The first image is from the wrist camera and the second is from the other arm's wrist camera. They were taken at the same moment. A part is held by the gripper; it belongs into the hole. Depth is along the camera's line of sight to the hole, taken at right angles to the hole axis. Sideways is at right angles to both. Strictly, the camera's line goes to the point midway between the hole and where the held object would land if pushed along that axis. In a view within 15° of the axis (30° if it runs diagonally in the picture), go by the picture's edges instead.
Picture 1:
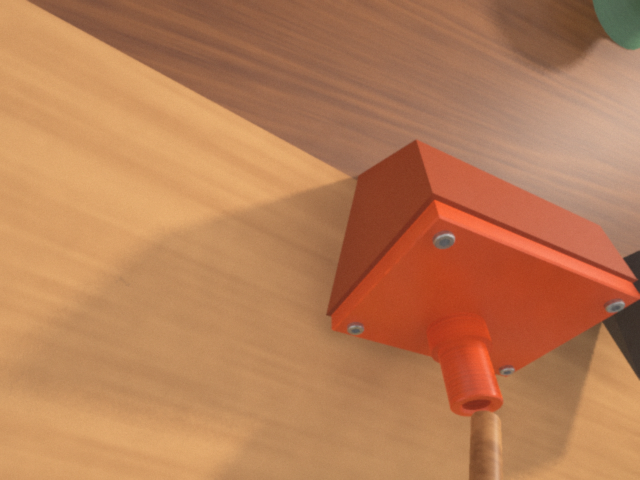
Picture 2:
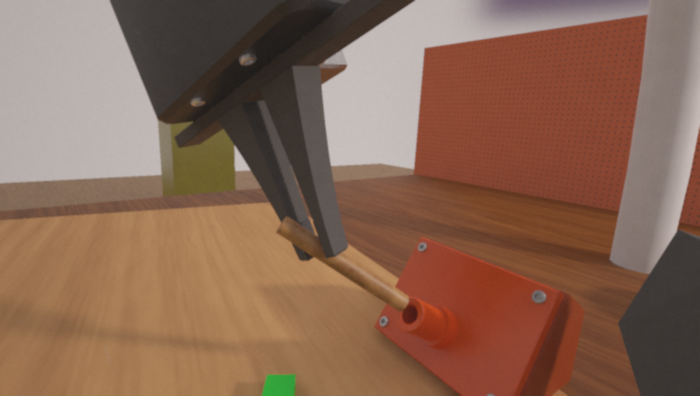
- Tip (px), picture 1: [485, 420]
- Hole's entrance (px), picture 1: [476, 406]
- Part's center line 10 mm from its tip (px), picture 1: [485, 454]
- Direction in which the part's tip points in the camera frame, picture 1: [0.32, -0.48, 0.81]
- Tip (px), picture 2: [402, 303]
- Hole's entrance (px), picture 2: [408, 313]
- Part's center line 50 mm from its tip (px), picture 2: [302, 237]
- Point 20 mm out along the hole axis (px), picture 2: [379, 300]
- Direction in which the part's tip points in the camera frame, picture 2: [0.79, 0.57, 0.22]
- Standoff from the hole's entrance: 5.0 mm
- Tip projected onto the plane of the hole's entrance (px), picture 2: [409, 306]
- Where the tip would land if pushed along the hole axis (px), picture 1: [480, 402]
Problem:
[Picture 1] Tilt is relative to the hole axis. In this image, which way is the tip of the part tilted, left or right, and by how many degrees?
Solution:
Right, 12 degrees
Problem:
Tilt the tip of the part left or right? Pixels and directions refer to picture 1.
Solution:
Left
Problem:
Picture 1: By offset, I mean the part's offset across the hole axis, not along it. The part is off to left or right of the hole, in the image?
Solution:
Right
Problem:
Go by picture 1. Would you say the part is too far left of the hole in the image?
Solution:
No
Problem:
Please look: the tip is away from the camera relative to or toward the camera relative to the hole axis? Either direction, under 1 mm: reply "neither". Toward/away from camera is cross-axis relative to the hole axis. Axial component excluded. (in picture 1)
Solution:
Toward
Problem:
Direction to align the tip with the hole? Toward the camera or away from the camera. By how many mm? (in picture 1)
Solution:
Away, 2.8 mm
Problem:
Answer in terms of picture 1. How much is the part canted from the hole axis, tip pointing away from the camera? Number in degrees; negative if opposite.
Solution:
21
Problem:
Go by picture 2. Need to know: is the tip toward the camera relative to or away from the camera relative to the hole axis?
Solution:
Away
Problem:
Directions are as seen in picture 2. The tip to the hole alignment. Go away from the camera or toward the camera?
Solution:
Toward
